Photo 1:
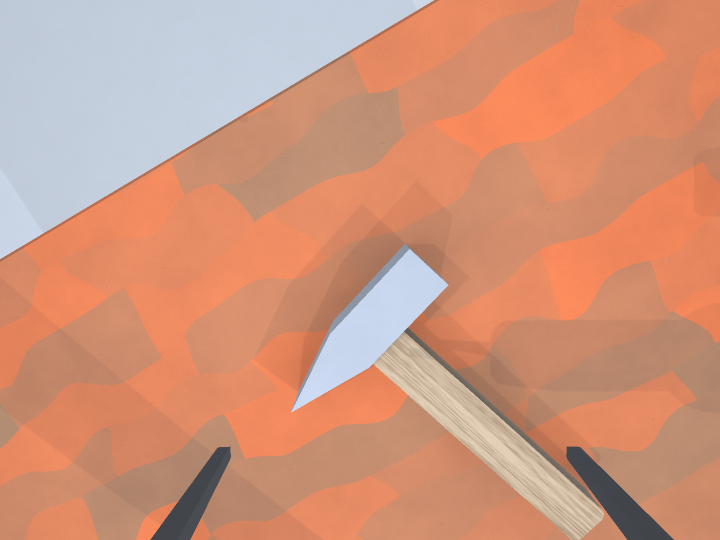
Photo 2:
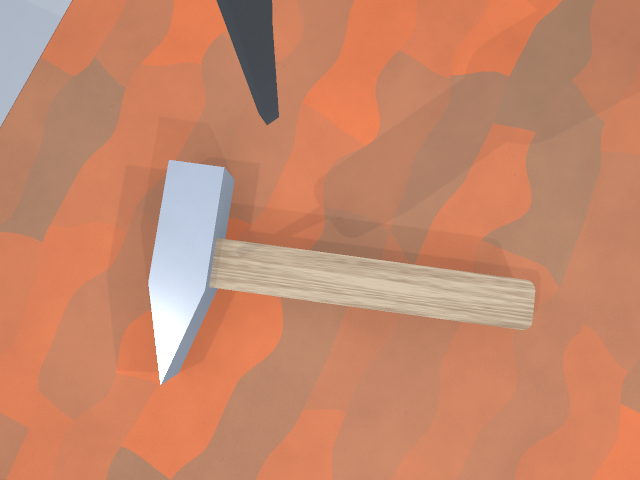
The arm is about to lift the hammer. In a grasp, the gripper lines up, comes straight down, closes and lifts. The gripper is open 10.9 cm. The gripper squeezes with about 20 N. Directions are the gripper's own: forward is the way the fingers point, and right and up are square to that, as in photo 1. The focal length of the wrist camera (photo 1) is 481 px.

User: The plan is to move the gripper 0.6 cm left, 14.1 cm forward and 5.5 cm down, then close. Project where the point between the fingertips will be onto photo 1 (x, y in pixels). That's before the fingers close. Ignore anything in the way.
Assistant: [373, 415]

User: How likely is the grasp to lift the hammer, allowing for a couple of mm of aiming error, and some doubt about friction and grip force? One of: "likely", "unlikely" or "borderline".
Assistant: unlikely
